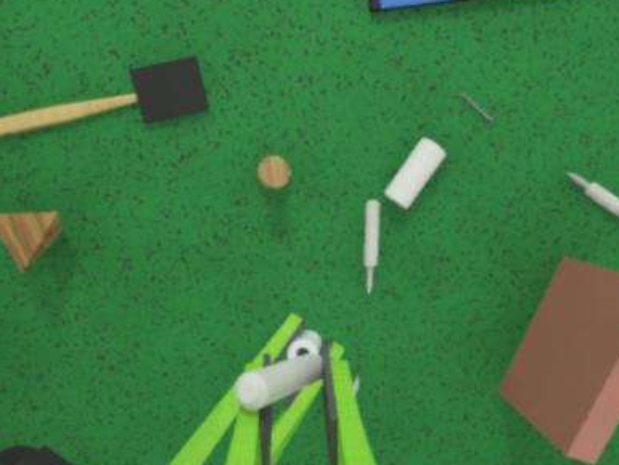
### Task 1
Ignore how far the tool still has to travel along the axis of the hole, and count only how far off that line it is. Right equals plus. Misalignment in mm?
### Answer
11.7 mm
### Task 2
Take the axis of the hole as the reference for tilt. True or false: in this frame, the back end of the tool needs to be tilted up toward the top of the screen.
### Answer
False
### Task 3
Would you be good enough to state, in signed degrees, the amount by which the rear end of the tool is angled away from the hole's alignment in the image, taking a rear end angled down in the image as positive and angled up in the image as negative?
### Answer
-4°
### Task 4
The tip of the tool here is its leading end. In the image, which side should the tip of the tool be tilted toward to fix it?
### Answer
Left
